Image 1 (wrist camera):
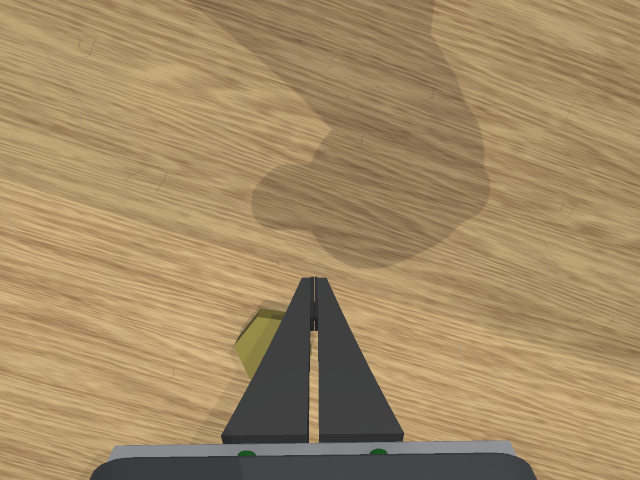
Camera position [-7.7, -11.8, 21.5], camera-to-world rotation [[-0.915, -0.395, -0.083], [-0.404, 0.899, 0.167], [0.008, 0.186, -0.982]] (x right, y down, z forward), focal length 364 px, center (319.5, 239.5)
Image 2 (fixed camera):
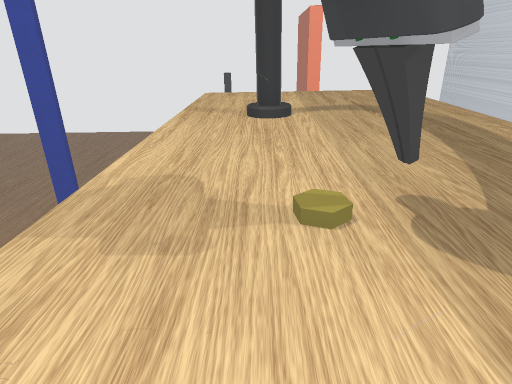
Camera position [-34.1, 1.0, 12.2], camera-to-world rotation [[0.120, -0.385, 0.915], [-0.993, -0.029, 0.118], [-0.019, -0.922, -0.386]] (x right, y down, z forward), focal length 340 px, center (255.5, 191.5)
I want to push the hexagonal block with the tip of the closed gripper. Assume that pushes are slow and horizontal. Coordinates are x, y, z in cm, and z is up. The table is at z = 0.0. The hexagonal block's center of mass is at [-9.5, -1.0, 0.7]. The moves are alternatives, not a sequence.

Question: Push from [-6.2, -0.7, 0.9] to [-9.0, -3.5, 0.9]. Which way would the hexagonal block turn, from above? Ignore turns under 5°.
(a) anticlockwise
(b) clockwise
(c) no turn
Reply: b

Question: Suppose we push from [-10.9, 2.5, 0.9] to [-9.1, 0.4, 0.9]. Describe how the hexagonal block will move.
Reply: It slides, and turns clockwise by about 10° (seen from above).

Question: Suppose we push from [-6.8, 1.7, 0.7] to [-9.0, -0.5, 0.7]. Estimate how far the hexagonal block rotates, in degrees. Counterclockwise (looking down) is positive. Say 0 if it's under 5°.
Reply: 0
